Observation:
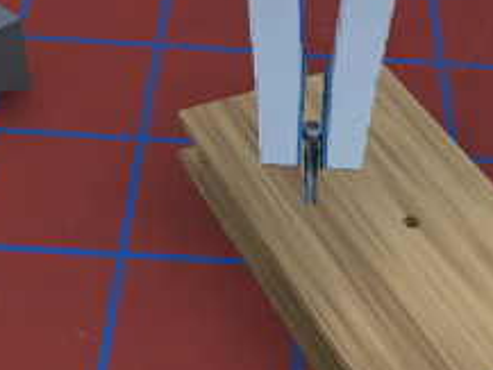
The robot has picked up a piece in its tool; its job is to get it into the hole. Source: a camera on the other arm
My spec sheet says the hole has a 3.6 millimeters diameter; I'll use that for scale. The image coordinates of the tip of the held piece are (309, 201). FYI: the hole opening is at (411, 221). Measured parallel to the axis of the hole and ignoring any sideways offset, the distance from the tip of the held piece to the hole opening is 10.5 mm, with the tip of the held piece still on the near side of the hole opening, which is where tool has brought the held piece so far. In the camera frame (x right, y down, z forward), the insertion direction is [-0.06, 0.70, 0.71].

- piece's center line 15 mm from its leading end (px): (311, 149)
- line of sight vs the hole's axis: 46°
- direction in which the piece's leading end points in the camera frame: [-0.01, 0.70, 0.71]
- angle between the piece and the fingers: 46°
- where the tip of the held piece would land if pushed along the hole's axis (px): (305, 234)
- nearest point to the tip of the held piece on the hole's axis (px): (418, 188)
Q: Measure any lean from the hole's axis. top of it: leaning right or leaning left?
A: left
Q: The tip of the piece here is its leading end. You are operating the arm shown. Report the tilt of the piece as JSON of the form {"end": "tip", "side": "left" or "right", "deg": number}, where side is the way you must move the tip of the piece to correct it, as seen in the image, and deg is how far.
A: {"end": "tip", "side": "left", "deg": 3}
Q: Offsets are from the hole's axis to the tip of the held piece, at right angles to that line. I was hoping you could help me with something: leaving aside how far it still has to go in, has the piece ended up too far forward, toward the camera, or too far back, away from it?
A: forward
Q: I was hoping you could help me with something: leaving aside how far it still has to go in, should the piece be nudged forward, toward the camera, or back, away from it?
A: back
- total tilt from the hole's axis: 3°
